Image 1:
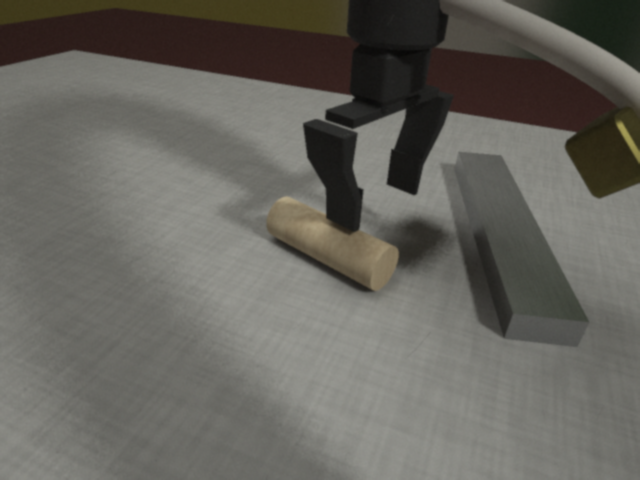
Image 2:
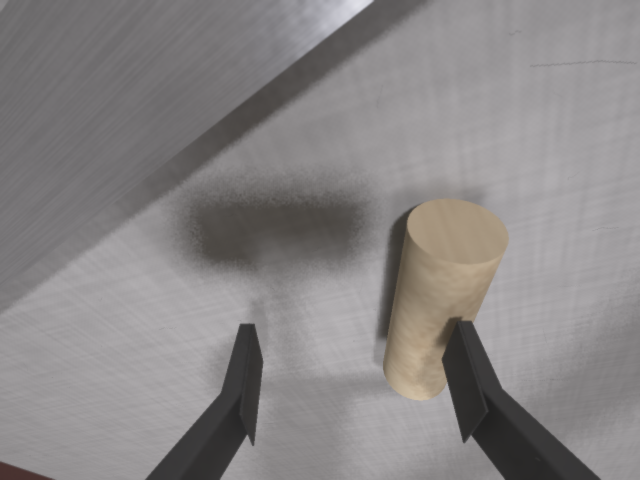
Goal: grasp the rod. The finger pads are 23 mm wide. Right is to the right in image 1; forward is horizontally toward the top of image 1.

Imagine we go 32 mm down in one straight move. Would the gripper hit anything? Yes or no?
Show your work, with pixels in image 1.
Path of the gripper's tip: (374, 205) to (369, 245)
Height above the table: 33 mm to 1 mm
After 4 mm, a finger hits the rod at (358, 235).
Answer: Yes
